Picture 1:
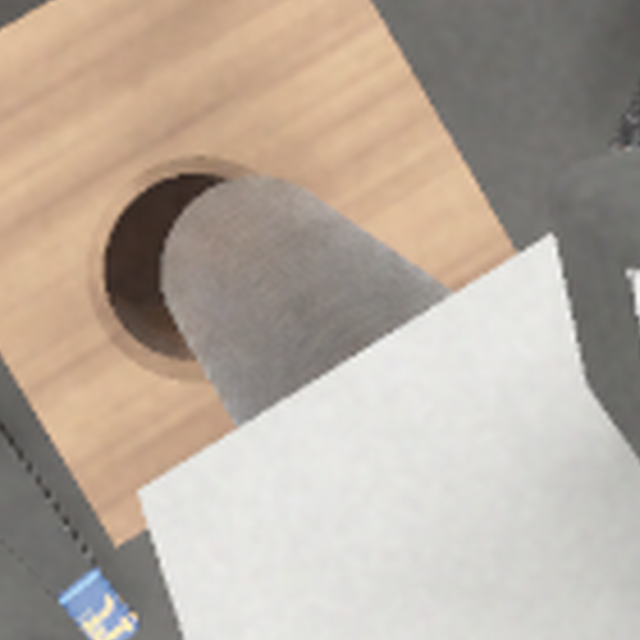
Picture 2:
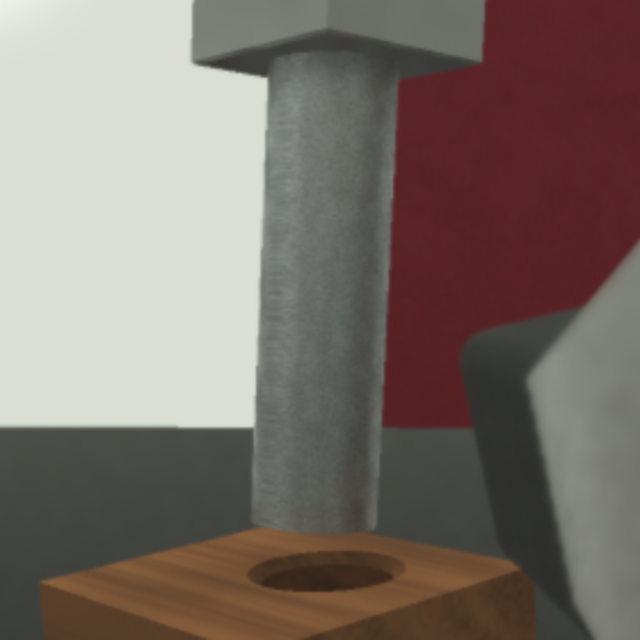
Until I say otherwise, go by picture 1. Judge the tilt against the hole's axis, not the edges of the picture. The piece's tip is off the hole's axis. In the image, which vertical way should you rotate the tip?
Down
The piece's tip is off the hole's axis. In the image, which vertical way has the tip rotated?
Up
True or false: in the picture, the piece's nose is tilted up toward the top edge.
True
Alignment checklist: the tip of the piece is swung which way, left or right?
left
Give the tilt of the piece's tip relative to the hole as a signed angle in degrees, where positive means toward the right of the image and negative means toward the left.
-3°
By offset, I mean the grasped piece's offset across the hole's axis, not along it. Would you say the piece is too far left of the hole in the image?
No
